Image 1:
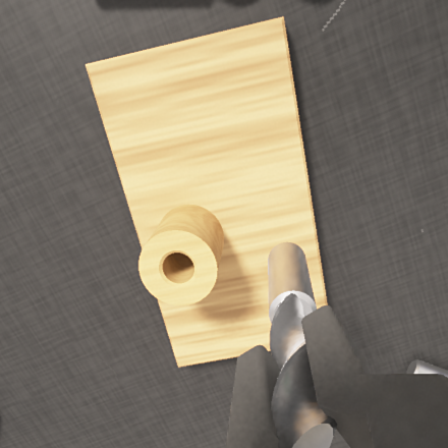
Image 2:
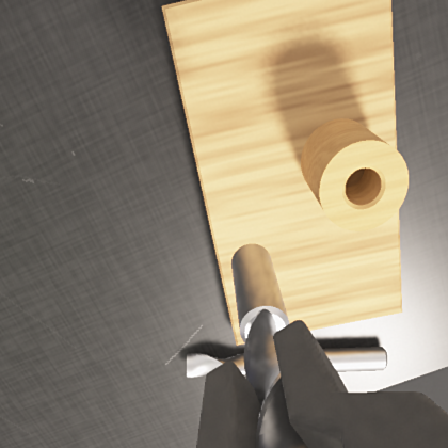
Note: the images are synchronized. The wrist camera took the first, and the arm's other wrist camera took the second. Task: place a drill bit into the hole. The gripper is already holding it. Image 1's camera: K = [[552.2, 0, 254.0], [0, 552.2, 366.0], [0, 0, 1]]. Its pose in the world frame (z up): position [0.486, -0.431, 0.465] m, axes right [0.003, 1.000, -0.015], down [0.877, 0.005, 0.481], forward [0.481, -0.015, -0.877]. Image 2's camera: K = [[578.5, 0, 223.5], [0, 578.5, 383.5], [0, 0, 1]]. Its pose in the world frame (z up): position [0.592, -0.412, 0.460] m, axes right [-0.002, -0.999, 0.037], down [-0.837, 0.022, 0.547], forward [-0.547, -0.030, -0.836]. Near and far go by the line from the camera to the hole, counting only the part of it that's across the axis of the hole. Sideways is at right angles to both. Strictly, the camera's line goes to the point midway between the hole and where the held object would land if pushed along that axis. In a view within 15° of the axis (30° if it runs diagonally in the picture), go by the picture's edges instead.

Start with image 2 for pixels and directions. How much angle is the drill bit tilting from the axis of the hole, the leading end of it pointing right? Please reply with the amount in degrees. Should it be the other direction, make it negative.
0
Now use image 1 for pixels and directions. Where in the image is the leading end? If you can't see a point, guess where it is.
[286, 259]
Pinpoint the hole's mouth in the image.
[178, 269]
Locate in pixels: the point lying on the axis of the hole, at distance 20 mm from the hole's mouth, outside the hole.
[169, 290]
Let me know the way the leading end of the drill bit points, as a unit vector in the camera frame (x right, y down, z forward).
[0.02, -0.48, 0.88]
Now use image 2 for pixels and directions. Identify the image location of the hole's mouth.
[363, 187]
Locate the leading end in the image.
[251, 261]
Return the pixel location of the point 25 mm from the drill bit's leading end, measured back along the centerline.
[259, 301]
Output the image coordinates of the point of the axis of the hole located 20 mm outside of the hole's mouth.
[381, 207]
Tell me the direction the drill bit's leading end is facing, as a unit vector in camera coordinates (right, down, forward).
[-0.04, -0.55, 0.84]
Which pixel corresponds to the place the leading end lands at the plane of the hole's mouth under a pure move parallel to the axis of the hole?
[244, 229]
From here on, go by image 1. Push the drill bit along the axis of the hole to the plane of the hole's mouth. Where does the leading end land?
[283, 233]
